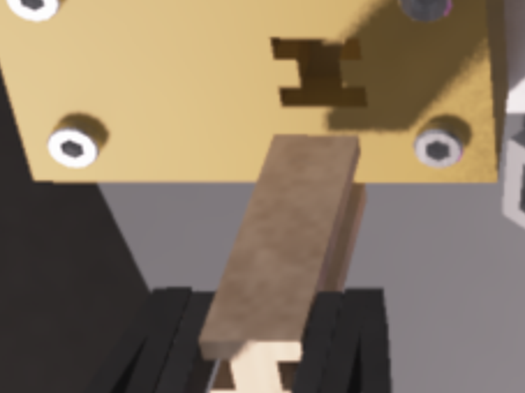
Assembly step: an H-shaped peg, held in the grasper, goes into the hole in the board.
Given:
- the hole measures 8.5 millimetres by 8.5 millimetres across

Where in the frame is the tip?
(321, 167)
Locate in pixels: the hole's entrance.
(319, 73)
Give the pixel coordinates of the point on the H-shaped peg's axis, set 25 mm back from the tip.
(257, 370)
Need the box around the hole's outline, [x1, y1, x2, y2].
[271, 37, 366, 107]
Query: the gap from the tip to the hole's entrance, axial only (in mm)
5 mm
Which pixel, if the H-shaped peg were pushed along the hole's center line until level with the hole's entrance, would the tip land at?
(331, 133)
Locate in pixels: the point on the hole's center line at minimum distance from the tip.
(309, 106)
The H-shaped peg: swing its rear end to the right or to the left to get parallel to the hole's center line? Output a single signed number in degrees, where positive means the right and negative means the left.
0.7
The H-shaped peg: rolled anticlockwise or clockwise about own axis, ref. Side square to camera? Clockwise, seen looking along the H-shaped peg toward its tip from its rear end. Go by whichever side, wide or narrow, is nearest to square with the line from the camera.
Anticlockwise
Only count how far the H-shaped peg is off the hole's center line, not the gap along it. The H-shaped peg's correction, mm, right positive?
-3 mm
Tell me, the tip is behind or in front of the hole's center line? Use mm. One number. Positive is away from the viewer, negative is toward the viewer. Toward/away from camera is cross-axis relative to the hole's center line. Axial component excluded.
7
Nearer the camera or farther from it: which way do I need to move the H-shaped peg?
Nearer the camera.
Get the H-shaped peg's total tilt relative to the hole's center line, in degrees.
0.8°
